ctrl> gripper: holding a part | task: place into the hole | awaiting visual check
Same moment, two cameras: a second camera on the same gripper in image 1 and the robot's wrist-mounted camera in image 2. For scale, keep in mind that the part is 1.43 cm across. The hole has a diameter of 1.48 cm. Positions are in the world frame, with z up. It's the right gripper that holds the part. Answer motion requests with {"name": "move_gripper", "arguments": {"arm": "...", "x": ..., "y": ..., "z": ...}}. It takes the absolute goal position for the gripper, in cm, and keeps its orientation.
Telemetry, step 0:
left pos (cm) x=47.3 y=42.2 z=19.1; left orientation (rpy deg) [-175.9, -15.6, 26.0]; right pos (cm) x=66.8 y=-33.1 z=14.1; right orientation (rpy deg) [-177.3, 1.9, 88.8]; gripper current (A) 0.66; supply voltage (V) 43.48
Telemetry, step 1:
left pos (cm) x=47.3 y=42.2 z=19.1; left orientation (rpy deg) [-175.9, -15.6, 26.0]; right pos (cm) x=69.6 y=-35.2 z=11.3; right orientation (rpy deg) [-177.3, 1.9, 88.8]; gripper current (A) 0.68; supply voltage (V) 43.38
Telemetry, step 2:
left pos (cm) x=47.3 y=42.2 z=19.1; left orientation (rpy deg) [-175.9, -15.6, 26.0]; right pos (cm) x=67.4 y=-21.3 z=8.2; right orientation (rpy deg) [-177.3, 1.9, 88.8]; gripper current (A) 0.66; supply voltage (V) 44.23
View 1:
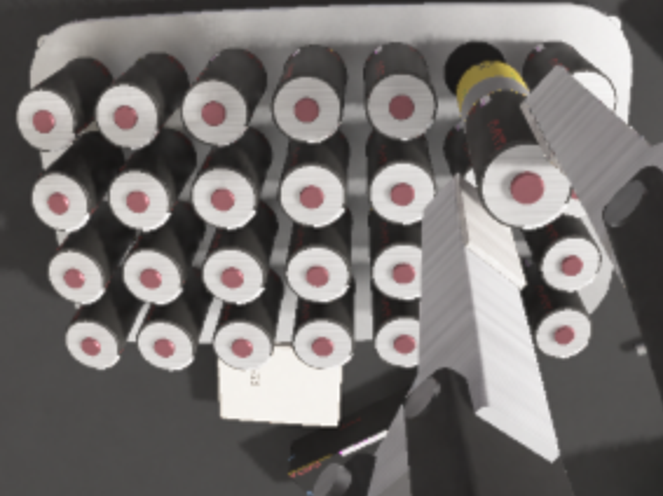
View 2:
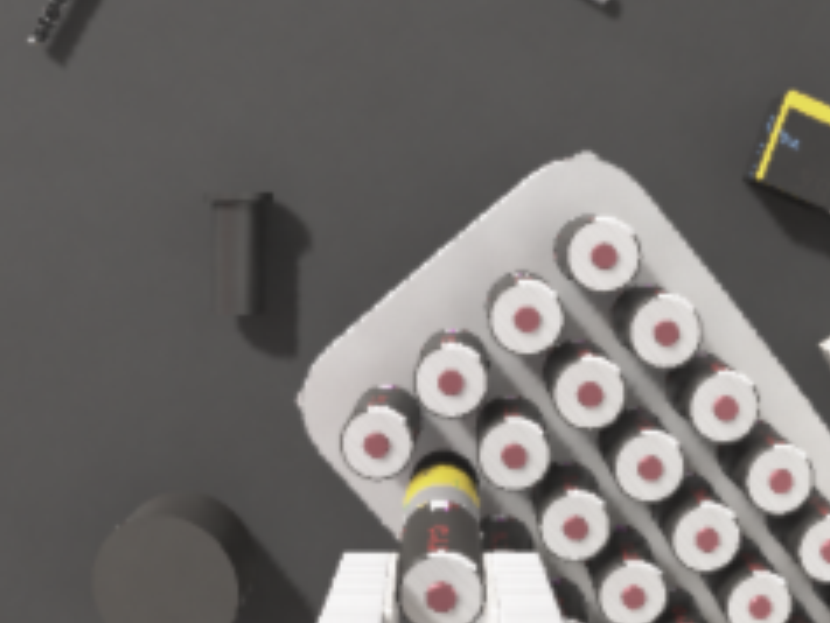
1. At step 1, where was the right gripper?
x=69.6 y=-35.2 z=11.3

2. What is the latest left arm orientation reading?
[-175.9, -15.6, 26.0]

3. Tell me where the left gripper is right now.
x=47.3 y=42.2 z=19.1

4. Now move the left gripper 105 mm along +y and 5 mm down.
{"name": "move_gripper", "arguments": {"arm": "left", "x": 47.3, "y": 52.7, "z": 18.6}}
